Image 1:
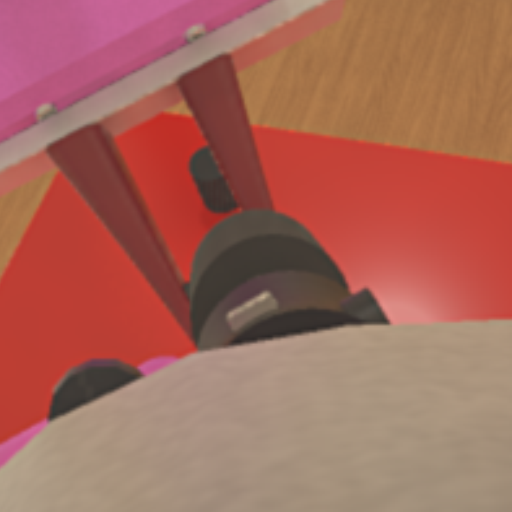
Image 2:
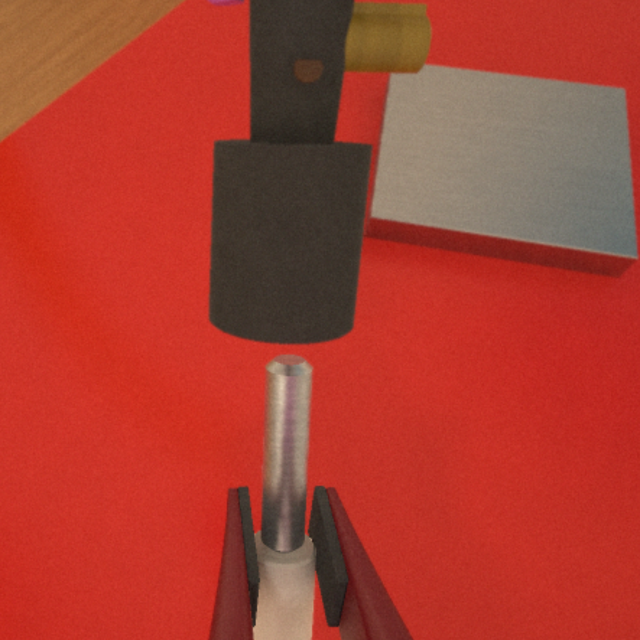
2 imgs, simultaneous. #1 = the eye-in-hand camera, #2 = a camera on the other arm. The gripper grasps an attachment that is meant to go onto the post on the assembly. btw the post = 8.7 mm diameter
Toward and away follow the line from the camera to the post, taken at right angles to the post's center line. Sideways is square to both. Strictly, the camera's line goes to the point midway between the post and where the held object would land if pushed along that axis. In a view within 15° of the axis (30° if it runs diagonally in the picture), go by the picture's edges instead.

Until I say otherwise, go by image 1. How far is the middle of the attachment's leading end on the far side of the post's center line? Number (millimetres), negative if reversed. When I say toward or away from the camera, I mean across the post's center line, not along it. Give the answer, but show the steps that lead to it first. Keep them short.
Image 1: leading end at (258, 276), post at (279, 391)
Image 2: leading end at (279, 321), post at (289, 359)
Let g be the gap along the axis, d the offset away from image 1's camera, and s the offset to the right in image 1
s ≈ 4.3 mm
In image 1 it looks -17.1 mm out along the axis: 0.34 g + 0.94 d - 0.04 s = -17.1
In image 2 it looks 5.4 mm out along the axis: 0.94 g + 0.34 d - 0.04 s = 5.4
Solving: g = 14.3 mm, d = -23.2 mm
So: -23.2
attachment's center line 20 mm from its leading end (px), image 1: (269, 306)
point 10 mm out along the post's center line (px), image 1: (287, 410)
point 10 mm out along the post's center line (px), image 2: (291, 306)
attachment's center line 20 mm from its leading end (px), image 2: (289, 178)
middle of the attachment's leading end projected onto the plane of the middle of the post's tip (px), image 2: (276, 413)
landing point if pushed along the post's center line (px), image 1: (249, 259)

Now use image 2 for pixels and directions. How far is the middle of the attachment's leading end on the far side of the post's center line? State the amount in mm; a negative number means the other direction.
-23.5

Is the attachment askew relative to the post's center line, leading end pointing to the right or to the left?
left

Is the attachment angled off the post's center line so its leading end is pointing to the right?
no
